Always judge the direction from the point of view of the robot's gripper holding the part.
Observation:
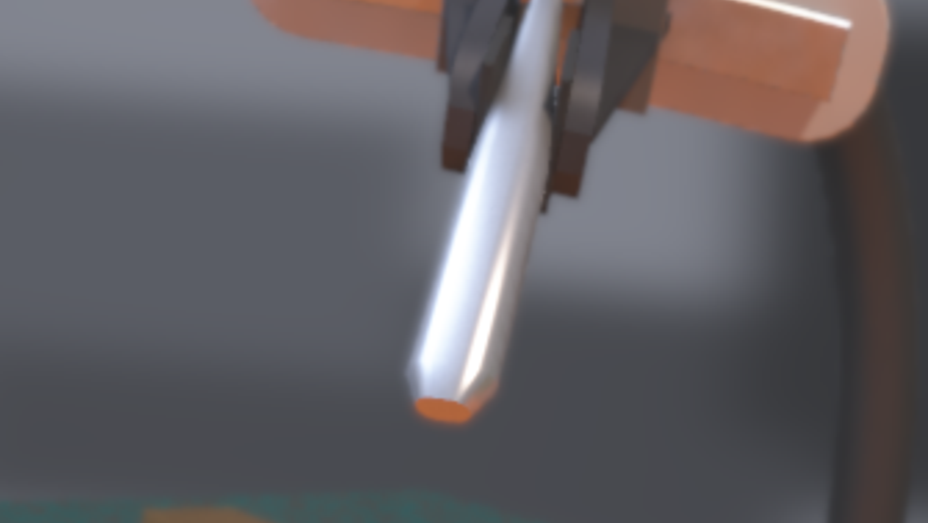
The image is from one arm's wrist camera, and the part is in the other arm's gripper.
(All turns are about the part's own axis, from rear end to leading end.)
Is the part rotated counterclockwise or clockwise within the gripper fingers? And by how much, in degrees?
clockwise, 13 deg
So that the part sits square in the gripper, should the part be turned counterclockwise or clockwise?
counterclockwise
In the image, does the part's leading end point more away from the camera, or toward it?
toward
